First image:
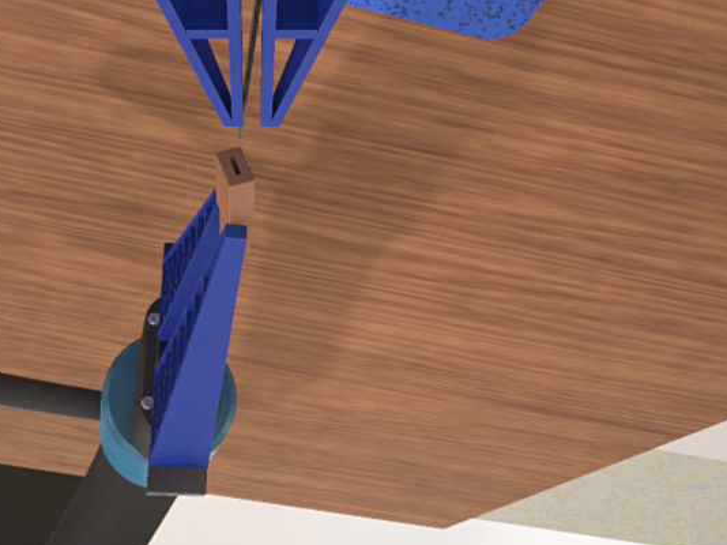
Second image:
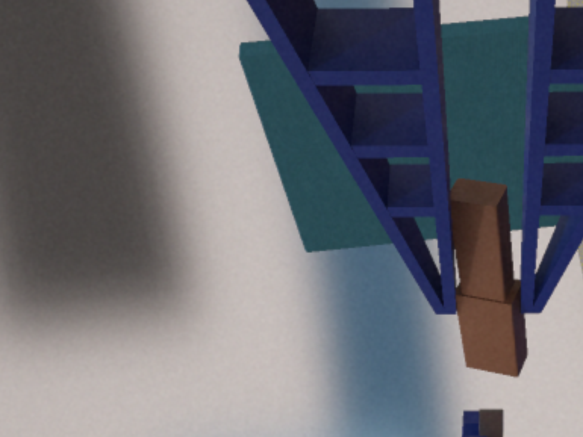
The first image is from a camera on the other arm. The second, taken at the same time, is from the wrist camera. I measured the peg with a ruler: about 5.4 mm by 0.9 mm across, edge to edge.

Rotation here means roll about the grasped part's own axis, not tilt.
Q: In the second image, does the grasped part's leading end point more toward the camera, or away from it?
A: away

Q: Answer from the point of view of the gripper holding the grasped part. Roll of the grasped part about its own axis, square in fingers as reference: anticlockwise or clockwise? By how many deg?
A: clockwise, 20°

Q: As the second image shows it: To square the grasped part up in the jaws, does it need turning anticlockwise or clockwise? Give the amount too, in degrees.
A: anticlockwise, 20°

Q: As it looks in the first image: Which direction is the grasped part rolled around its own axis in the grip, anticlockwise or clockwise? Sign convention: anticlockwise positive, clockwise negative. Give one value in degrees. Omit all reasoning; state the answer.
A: 20

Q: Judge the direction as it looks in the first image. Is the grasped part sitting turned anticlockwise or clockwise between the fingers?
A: anticlockwise
